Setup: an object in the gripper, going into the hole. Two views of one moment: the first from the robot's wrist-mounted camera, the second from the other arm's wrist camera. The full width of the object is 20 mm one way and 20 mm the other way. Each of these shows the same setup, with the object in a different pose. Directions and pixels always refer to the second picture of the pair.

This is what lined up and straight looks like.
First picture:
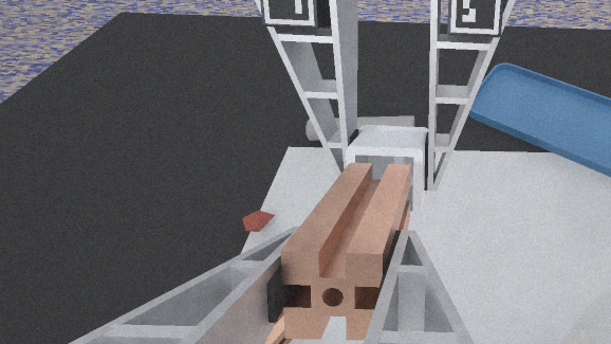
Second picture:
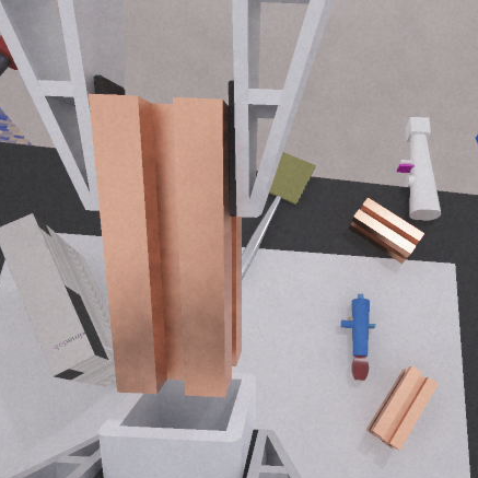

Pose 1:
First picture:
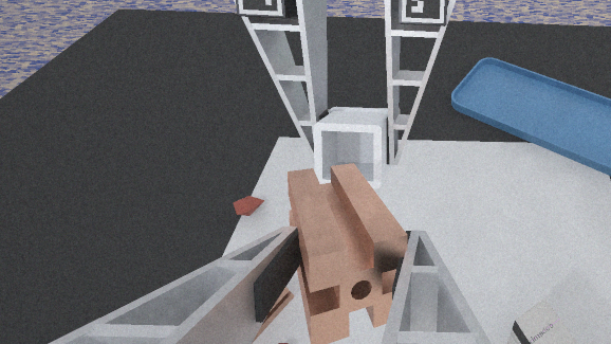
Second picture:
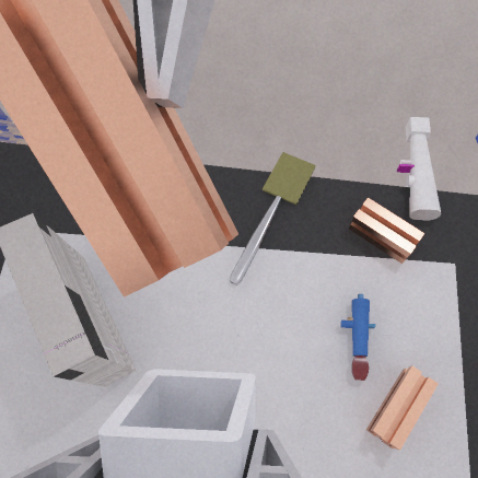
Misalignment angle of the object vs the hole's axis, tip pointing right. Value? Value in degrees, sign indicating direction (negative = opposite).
27
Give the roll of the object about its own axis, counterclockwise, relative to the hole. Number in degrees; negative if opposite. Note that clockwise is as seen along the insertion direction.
0
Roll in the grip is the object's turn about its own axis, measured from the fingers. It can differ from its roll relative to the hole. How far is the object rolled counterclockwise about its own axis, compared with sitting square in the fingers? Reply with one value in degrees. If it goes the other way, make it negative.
0
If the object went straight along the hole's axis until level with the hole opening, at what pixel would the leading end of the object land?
(191,392)
